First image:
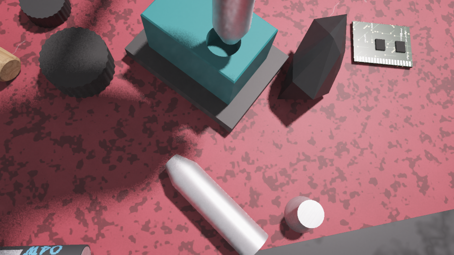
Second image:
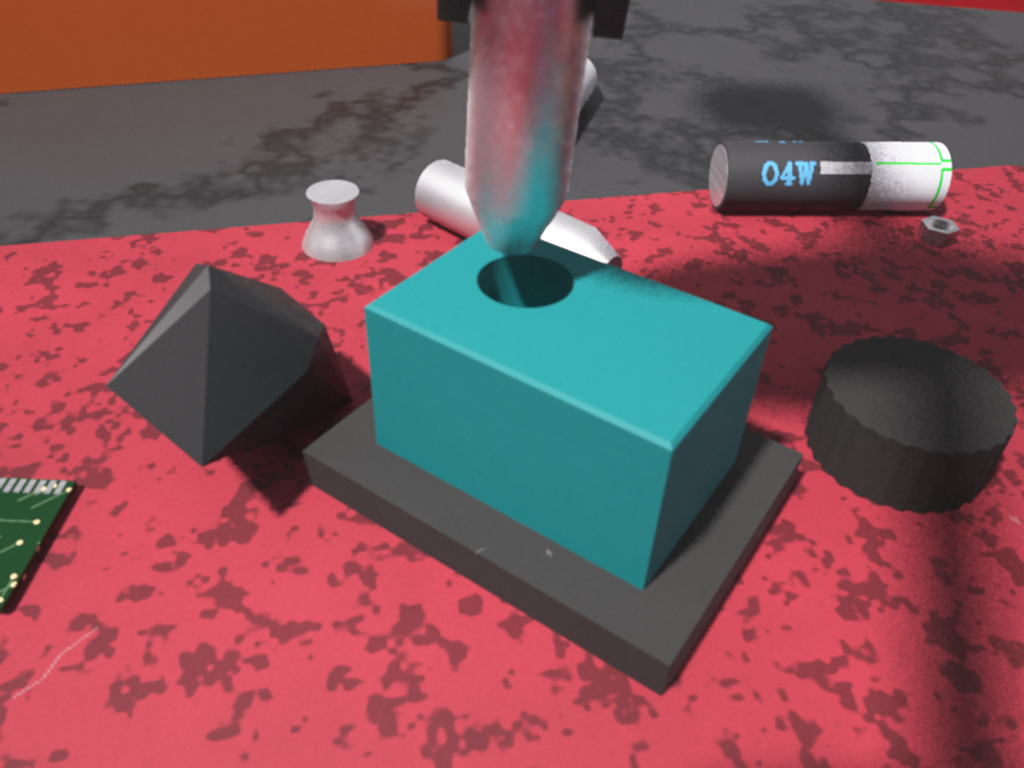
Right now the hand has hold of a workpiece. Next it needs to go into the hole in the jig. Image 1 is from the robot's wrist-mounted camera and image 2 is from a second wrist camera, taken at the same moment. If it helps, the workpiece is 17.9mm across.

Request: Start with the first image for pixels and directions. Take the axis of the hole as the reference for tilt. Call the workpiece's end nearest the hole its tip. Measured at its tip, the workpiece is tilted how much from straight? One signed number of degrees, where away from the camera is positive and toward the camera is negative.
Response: -5°
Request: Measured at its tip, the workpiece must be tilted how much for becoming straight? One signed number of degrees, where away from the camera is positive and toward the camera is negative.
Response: +5°
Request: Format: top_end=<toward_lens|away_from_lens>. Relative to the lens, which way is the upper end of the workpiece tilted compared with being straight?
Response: top_end=away_from_lens
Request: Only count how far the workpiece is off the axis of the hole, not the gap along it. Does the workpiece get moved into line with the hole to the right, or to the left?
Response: left
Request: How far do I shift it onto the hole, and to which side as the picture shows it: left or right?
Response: 3.0 mm to the left
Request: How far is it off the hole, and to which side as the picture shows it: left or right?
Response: 3.0 mm to the right
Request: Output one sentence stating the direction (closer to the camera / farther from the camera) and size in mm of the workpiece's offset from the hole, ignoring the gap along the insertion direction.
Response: The workpiece is 1.4 mm closer to the camera.
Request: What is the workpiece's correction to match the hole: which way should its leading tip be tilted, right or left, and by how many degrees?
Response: Left, 3 degrees
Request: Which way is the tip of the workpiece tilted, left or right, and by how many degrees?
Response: Right, 3 degrees
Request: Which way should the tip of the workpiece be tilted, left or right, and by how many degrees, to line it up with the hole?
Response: Left, 3 degrees
